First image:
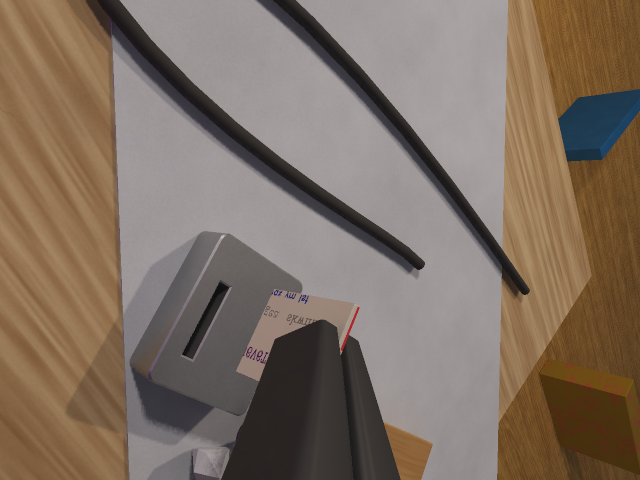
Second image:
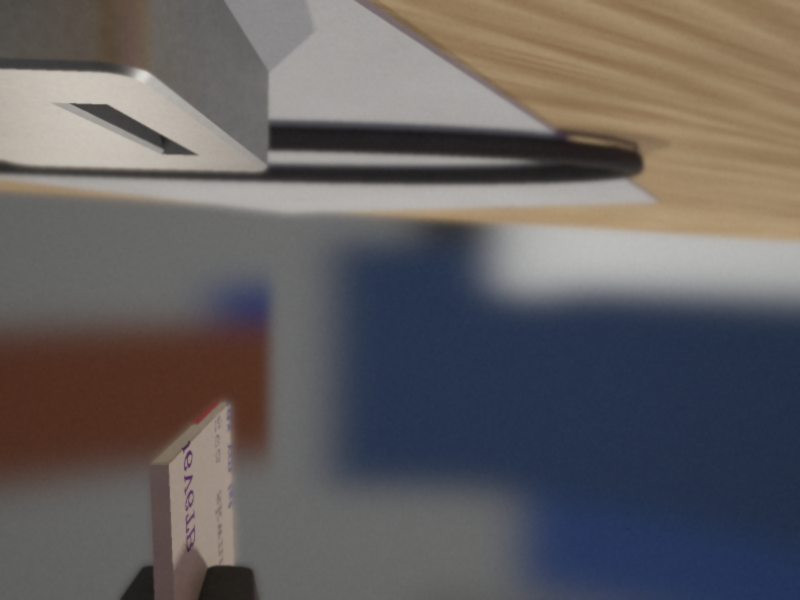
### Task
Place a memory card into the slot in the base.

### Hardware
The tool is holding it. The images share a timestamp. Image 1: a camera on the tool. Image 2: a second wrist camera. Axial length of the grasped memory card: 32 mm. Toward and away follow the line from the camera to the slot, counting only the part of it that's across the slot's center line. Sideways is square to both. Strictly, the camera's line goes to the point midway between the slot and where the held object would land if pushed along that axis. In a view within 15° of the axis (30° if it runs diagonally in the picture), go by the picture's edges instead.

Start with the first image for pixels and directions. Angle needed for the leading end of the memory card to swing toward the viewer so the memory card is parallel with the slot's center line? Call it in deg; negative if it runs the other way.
1
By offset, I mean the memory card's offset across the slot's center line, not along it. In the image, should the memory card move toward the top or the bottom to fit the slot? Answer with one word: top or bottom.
bottom
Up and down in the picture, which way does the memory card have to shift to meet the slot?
Down
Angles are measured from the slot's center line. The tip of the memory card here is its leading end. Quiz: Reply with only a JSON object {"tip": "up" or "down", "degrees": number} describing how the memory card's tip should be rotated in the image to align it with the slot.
{"tip": "up", "degrees": 2}
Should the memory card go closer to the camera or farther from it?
Farther
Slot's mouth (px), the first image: x=207, y=320
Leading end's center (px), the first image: x=257, y=330
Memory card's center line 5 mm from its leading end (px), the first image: x=268, y=333
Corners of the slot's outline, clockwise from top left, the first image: x=220, y=281, x=230, y=287, x=193, y=359, x=182, y=355
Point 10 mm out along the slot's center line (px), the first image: x=222, y=326
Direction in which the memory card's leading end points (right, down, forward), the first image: [-0.65, -0.02, 0.76]
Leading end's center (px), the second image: x=196, y=426
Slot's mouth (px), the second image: x=139, y=134
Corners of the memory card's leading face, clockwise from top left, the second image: x=148, y=463, x=215, y=401, x=230, y=400, x=168, y=462
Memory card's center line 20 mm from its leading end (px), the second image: x=201, y=576
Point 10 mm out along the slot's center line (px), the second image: x=140, y=218
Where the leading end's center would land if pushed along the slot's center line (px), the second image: x=196, y=138
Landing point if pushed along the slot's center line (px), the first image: x=195, y=308
